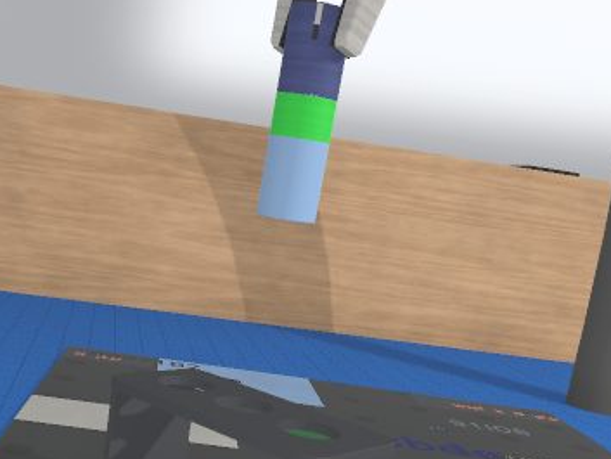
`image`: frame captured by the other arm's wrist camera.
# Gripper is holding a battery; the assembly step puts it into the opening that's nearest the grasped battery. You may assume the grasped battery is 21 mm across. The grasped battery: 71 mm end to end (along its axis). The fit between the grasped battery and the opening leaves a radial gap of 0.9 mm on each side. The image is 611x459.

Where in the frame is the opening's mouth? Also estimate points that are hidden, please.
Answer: (243, 404)
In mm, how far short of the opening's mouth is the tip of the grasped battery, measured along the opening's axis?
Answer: 70.5 mm
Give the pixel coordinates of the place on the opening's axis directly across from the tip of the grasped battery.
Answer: (273, 216)
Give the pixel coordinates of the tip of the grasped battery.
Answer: (285, 218)
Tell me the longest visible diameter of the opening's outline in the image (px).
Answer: 60 px
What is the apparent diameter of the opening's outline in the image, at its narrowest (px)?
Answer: 15 px
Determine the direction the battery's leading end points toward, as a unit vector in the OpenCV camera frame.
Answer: [-0.15, 0.95, 0.26]
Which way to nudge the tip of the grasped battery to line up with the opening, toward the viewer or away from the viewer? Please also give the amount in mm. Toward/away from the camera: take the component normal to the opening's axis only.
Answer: Can't tell exactly from this view: probably between 4.0 mm toward and 8.0 mm away. I'd look again from closer, or from another side.
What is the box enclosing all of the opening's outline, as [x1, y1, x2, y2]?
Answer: [214, 396, 273, 413]
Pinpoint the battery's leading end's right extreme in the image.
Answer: (314, 223)
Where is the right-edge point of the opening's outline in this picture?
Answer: (273, 409)
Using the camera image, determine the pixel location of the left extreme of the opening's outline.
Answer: (214, 399)
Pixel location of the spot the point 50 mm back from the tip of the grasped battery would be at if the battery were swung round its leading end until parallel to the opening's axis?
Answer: (309, 71)
